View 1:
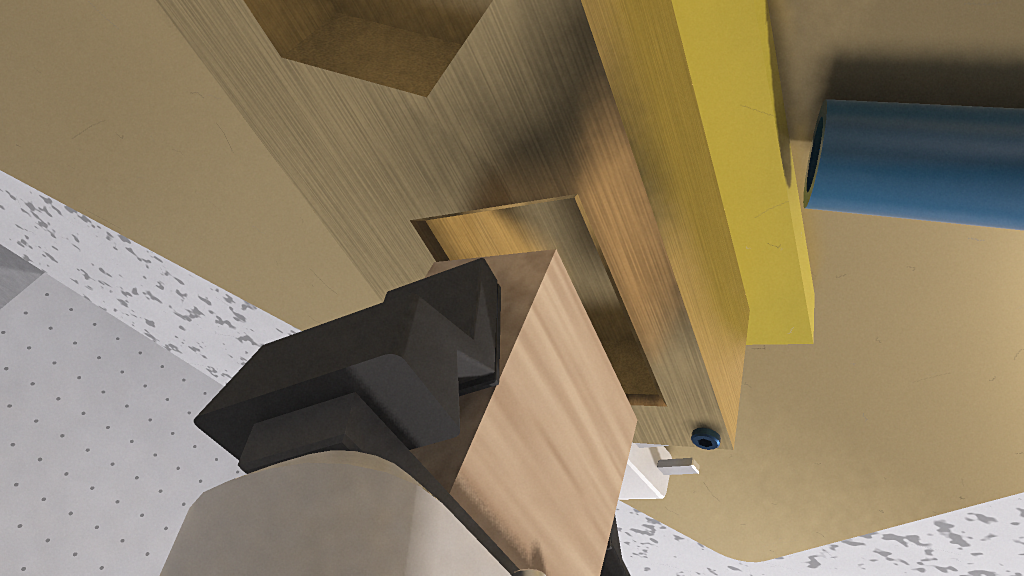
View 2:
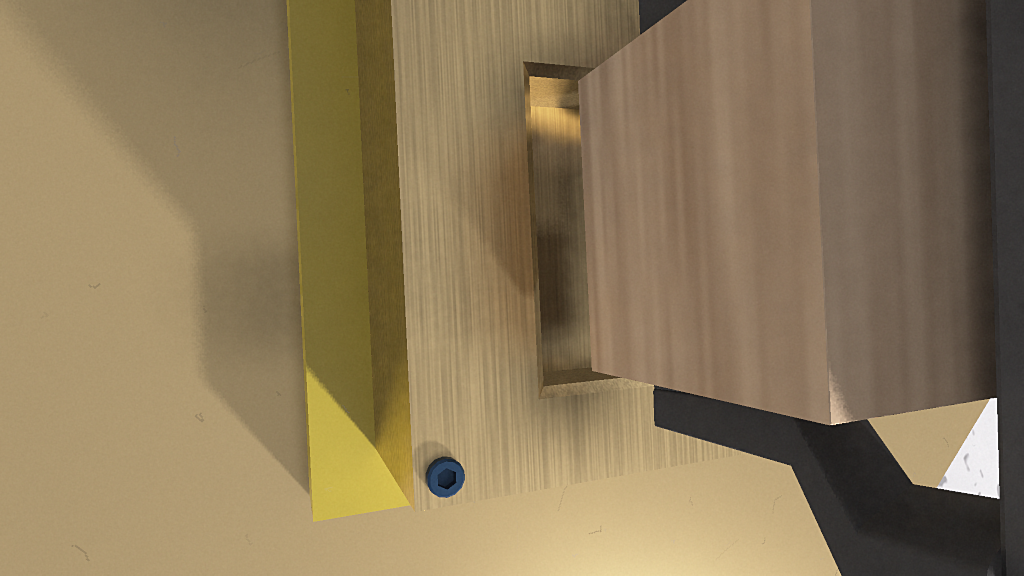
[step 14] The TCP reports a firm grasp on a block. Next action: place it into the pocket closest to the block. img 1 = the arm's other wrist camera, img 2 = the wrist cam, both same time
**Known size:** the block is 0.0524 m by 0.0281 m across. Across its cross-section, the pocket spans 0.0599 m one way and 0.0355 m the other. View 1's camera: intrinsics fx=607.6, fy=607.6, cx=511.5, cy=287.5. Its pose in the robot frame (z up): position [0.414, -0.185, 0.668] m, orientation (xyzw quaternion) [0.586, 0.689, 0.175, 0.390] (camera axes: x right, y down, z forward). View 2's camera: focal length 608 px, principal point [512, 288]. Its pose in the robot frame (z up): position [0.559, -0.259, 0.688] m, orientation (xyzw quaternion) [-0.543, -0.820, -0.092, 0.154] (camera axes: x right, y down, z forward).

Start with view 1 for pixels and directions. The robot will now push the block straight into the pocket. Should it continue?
Yes. It's lined up and straight, so guide it straight in.
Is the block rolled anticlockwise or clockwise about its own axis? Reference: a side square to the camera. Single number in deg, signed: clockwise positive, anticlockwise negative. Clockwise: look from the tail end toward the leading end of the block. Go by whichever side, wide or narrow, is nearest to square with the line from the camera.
-36
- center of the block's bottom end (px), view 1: [541, 345]
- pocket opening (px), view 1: [546, 318]
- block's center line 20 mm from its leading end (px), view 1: [511, 422]
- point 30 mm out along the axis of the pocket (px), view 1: [500, 430]
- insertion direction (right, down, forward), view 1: [0.33, -0.70, 0.63]
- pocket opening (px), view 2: [622, 229]
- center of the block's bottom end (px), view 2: [650, 225]
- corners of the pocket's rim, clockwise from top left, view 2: [533, 72], [688, 86], [702, 370], [547, 387]
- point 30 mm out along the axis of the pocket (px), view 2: [724, 208]
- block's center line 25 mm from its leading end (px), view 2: [745, 206]
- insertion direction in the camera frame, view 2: [-0.35, 0.02, 0.94]
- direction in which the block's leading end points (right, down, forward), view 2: [-0.35, 0.02, 0.94]
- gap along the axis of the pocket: 8 mm
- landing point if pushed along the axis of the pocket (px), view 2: [628, 229]
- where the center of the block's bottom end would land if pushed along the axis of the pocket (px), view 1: [552, 319]
